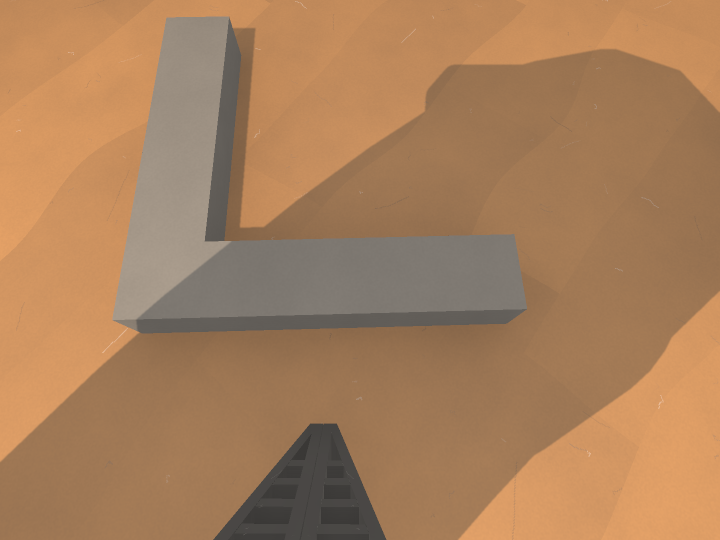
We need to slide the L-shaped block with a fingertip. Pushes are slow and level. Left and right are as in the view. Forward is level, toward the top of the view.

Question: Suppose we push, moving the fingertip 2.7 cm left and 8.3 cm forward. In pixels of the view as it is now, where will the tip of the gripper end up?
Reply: (255, 195)

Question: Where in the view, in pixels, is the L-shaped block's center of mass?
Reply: (261, 213)

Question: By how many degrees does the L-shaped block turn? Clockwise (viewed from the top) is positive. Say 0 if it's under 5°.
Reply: 0
